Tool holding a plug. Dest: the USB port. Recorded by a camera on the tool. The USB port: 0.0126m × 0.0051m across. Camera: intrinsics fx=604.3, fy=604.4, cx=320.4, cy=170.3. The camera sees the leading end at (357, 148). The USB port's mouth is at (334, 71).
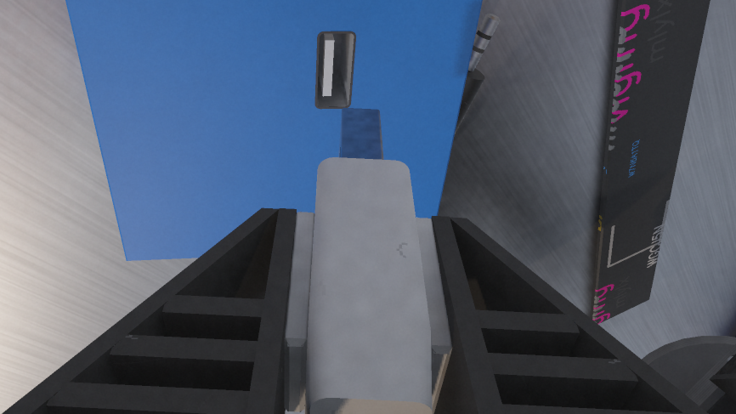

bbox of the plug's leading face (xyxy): [336, 106, 380, 186]
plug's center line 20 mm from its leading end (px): (360, 269)
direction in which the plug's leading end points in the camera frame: [0.03, -0.62, 0.79]
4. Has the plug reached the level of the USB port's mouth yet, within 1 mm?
no
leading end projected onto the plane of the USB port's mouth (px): (337, 65)
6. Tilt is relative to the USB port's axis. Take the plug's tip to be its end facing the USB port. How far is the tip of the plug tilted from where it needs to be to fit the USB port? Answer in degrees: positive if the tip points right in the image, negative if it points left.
+7°
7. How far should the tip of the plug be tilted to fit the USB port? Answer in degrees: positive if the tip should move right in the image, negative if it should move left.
-7°
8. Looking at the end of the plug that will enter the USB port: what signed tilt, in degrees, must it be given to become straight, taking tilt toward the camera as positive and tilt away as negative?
2°
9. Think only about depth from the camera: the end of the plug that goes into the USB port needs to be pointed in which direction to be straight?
Toward the camera
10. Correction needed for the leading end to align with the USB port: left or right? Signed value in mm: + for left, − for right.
0.6
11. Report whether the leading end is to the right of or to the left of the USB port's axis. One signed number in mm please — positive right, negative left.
0.6
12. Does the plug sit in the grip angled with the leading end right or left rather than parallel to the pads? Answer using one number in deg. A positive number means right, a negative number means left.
0
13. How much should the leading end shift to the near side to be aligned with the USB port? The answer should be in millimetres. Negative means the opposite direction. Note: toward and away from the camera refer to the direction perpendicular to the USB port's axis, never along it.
-0.9
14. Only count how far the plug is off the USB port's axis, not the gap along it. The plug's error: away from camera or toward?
Toward the camera.
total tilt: 7°
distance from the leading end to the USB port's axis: 1.1 mm
